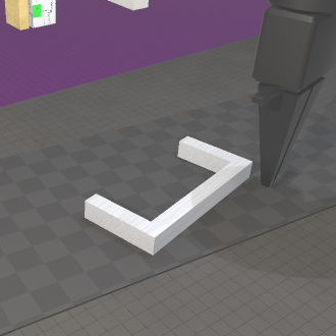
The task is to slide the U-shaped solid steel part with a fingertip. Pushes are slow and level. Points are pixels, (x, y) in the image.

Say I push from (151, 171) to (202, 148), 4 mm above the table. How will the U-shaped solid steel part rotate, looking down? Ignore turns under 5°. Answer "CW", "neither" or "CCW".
CW
